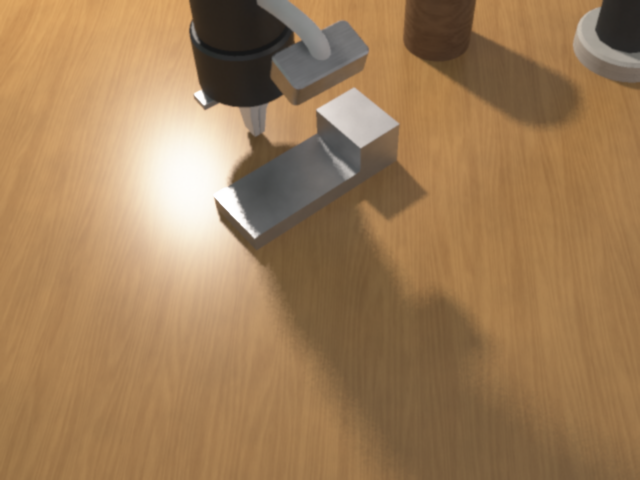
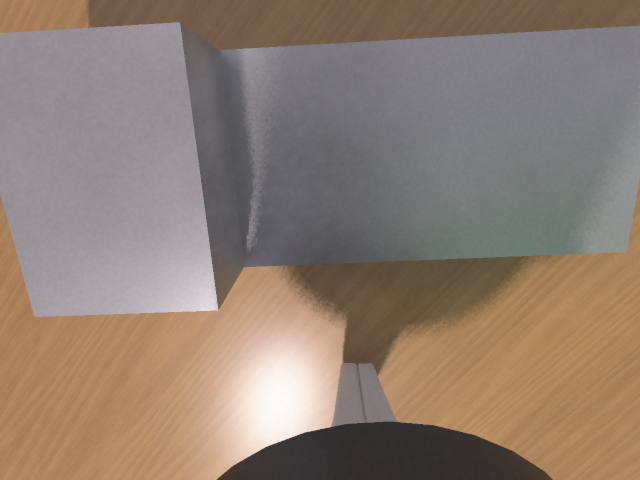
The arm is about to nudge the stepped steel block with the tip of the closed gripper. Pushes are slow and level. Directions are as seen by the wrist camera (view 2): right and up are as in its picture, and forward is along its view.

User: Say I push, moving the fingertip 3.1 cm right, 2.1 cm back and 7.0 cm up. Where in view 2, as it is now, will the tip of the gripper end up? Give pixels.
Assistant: [469, 167]

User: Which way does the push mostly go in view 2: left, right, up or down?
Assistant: up

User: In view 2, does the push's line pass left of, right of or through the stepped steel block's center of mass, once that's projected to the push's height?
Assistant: Right of it

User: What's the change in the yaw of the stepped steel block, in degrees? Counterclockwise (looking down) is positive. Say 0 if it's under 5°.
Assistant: 24
